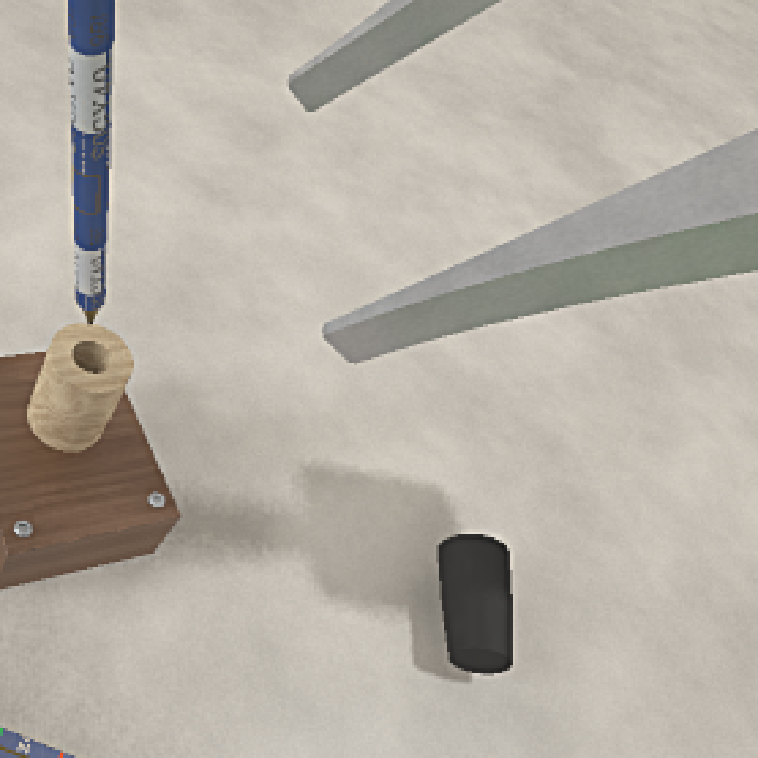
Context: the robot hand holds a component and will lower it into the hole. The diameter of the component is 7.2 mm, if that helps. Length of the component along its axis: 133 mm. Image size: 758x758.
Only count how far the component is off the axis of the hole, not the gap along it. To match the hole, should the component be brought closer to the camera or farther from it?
Closer

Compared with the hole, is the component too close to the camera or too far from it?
Too far

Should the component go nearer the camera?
Yes

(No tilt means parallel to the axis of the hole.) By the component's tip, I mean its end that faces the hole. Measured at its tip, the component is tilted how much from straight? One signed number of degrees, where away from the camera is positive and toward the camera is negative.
+13°

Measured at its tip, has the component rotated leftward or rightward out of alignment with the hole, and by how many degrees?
Rightward, 11°

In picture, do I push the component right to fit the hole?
Yes
